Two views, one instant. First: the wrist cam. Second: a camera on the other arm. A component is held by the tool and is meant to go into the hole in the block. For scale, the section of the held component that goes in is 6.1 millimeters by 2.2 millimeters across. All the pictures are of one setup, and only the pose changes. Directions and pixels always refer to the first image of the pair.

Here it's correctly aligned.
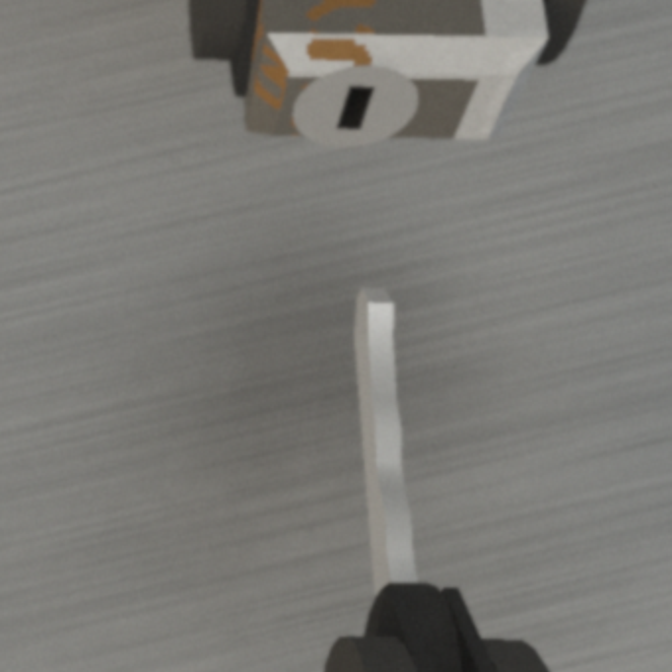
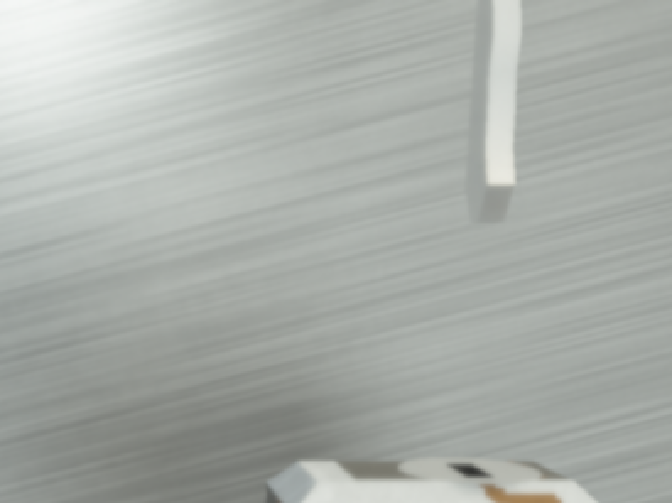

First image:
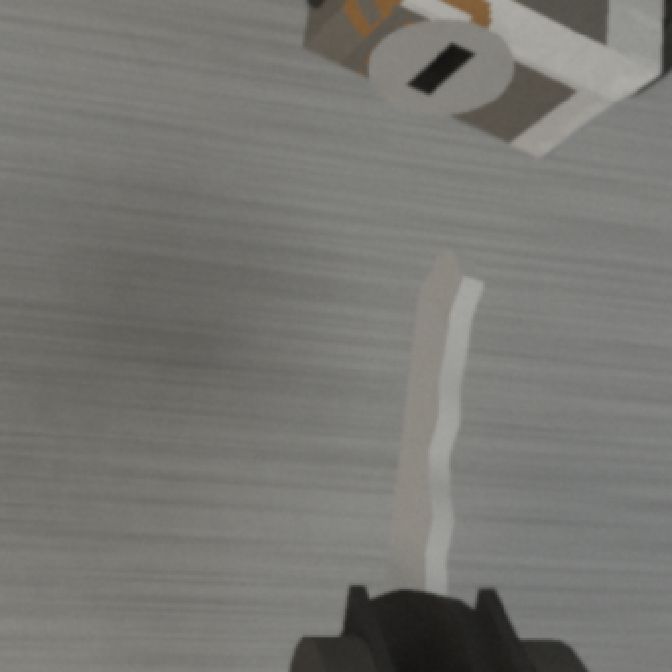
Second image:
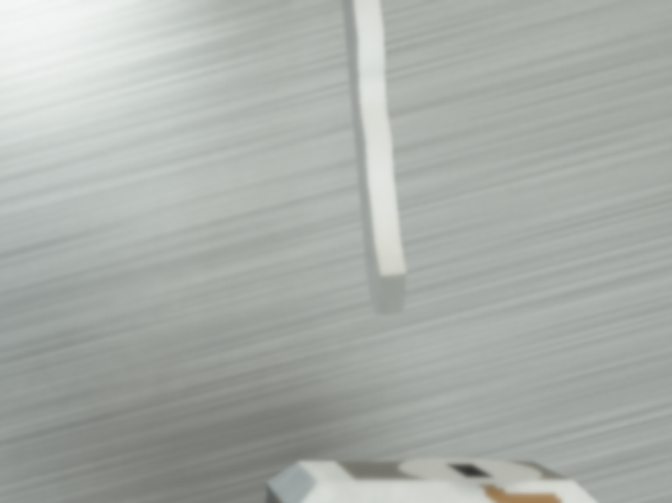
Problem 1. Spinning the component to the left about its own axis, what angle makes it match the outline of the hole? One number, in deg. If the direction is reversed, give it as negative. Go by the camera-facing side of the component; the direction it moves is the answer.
2.0
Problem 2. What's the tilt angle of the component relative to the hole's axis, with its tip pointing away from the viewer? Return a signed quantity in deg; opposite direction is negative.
-11.6
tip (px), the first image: (454, 255)
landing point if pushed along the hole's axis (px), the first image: (466, 128)
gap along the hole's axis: 13.6 mm

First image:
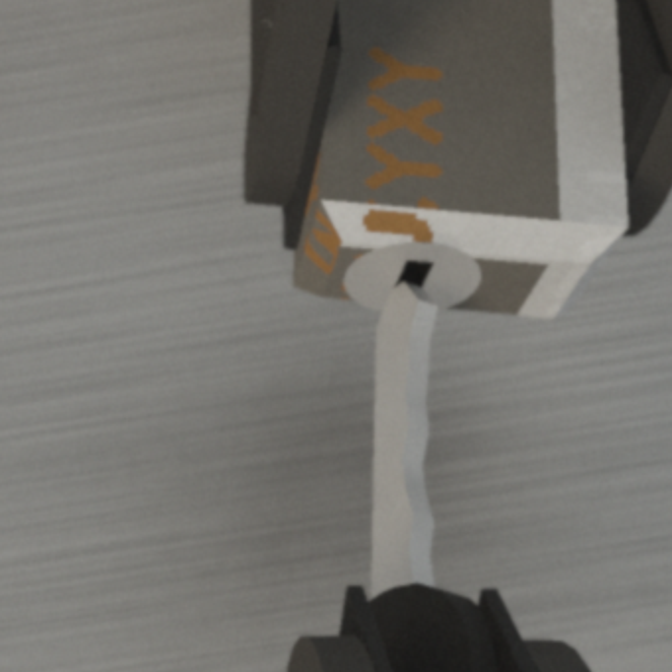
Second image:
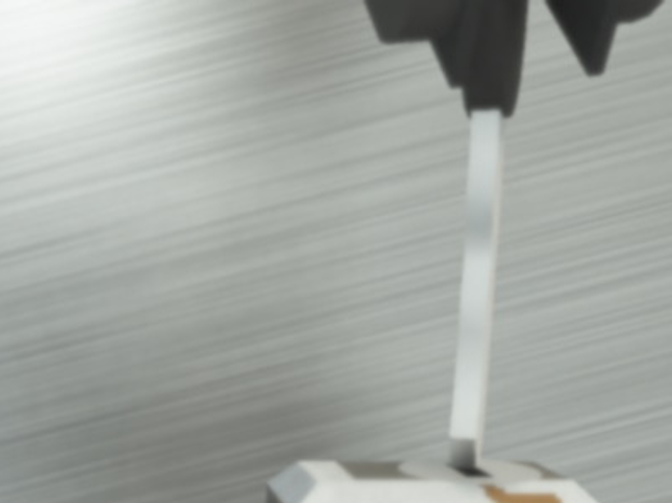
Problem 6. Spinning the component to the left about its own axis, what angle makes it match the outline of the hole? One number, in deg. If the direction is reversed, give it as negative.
24.0
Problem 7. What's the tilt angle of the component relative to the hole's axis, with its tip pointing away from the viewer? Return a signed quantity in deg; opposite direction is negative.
0.0
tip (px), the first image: (406, 289)
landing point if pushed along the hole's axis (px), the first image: (406, 288)
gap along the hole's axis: 0.1 mm
